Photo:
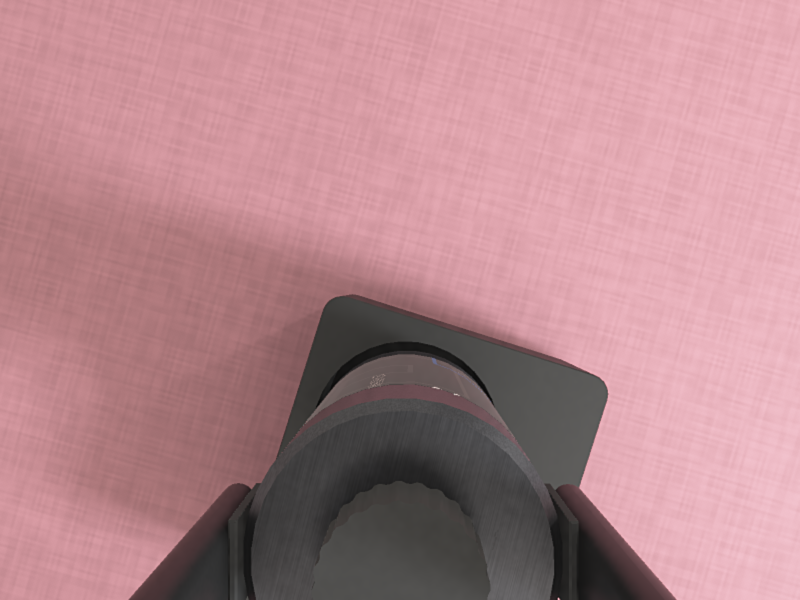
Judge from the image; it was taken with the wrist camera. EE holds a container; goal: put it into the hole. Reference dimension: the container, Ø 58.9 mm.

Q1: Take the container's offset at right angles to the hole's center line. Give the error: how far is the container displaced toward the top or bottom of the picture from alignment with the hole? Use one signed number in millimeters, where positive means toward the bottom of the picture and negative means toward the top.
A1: +1.2 mm
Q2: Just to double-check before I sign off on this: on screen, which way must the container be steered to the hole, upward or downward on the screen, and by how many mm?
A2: Upward, 1.2 mm
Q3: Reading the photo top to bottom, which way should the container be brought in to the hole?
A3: Toward the top
